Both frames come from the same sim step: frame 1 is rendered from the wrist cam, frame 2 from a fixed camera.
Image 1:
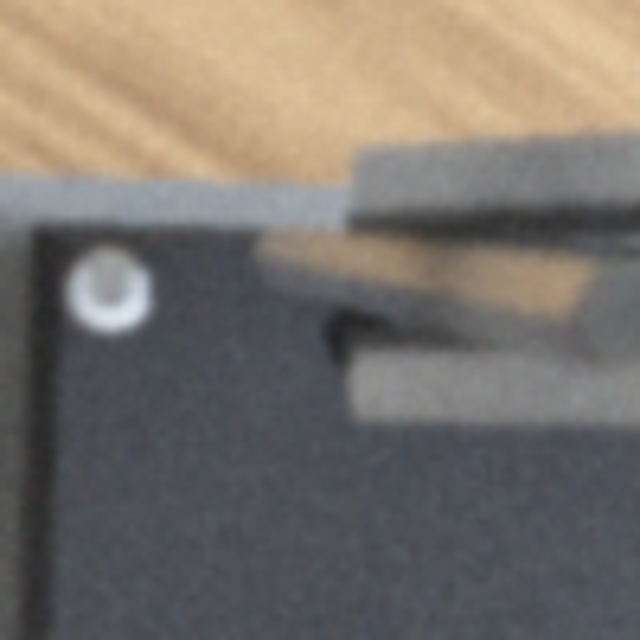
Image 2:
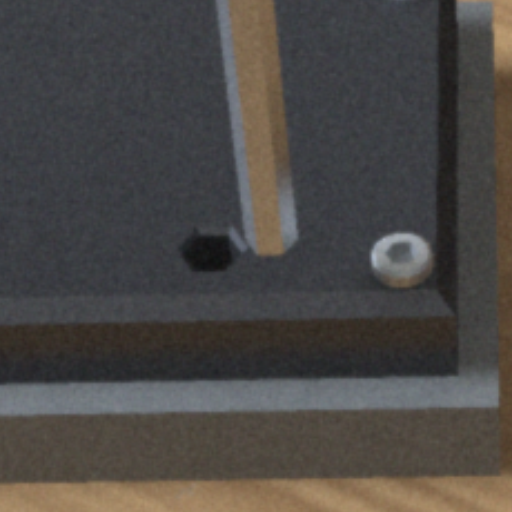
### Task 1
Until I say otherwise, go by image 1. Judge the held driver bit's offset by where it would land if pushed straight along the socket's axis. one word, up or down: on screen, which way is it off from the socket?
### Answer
up

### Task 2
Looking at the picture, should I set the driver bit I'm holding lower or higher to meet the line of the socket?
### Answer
lower

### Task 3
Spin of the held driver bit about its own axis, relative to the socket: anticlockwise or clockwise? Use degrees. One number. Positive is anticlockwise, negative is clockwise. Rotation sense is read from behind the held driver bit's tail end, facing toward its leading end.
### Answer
2

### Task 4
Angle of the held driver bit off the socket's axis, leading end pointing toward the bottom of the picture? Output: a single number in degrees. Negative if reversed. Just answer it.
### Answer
-4
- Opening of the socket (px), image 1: (357, 335)
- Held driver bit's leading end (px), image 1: (285, 255)
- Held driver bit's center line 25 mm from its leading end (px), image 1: (351, 267)
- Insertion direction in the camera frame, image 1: [-0.17, 0.00, 0.99]
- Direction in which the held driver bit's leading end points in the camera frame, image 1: [-0.17, -0.07, 0.98]
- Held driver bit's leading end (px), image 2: (271, 241)
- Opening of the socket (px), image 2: (212, 248)
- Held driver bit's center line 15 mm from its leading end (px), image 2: (259, 128)
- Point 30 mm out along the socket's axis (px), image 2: (180, 34)
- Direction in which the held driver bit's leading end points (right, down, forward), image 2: [0.05, 0.71, 0.71]
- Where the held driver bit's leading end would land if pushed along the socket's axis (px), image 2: (277, 288)
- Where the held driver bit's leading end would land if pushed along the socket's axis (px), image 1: (270, 258)
